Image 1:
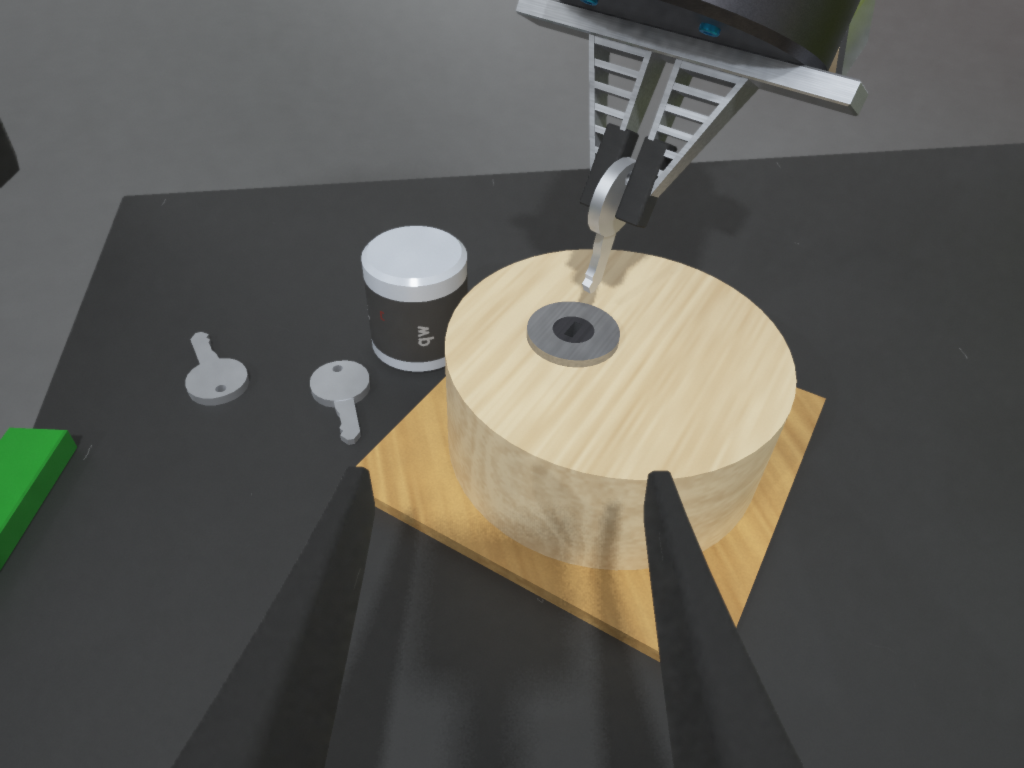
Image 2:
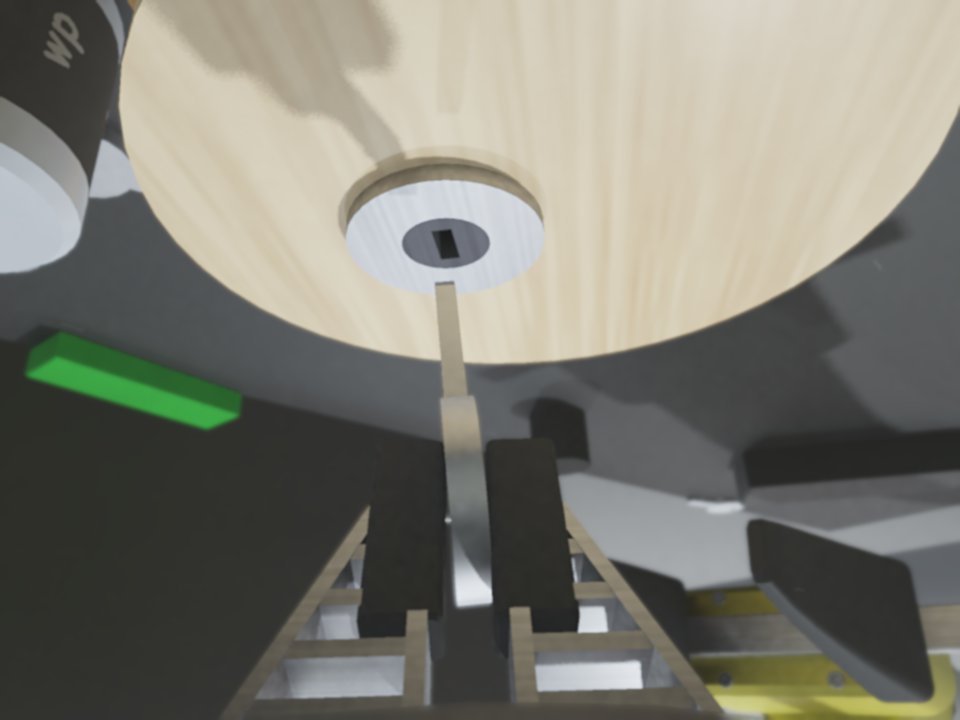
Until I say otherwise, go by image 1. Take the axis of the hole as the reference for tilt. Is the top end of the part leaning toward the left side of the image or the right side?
Right side
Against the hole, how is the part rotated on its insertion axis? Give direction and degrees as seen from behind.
Clockwise 9°
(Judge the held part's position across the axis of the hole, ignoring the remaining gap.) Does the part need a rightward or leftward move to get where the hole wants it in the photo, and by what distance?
Leftward, 3.3 mm
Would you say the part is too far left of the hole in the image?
No
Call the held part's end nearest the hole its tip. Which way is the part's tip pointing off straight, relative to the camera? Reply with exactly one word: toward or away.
toward
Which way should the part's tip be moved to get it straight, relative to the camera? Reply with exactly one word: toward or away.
away
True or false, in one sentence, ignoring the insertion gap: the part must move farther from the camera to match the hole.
False, it must not move farther from the camera.
